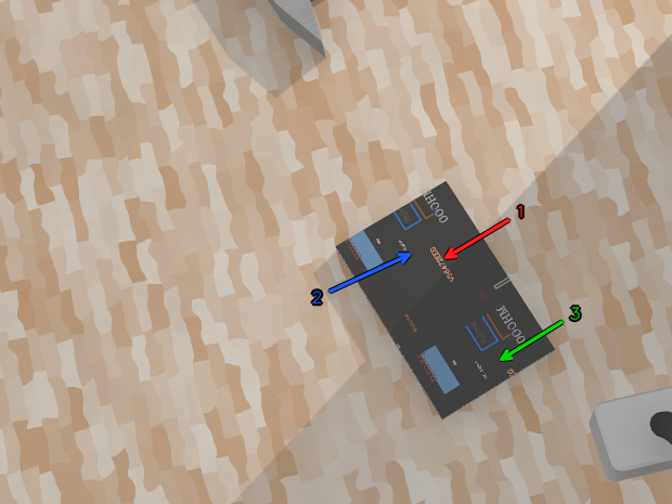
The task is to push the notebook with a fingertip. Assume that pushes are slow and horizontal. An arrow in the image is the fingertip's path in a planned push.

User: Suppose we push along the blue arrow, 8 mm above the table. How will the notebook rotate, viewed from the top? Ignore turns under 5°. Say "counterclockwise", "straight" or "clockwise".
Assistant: clockwise

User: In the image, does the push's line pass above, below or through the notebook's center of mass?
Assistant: Above it

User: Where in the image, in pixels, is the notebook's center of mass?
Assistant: [444, 298]

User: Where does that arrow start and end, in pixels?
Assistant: From [330, 291] to [408, 254]
